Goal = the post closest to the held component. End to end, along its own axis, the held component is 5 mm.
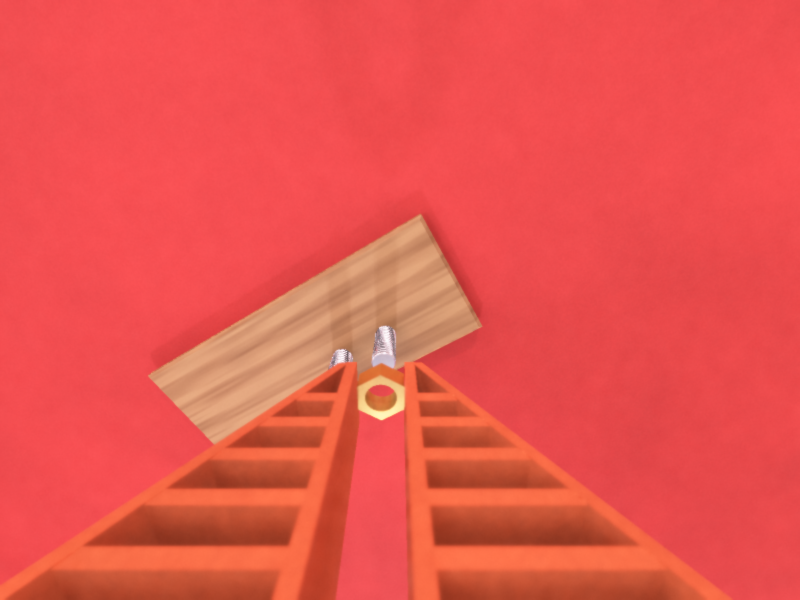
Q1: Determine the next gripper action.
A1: It's lined up and straight, so slide it straight on.
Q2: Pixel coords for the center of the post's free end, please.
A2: (383, 363)
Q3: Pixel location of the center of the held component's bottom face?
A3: (382, 383)
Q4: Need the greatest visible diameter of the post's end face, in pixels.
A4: 24 px
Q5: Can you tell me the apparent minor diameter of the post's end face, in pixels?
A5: 21 px
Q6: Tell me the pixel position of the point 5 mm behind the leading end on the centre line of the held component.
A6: (381, 397)
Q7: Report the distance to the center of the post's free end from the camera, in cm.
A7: 8.5 cm
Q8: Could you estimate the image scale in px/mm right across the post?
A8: 4.1
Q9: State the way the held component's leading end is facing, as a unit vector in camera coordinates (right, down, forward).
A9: [0.00, -0.35, 0.94]
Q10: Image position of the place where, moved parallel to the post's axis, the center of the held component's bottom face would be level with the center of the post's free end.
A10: (383, 363)
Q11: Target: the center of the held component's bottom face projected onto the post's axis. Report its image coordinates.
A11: (381, 383)
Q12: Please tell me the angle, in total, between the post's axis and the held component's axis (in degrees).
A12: 0°
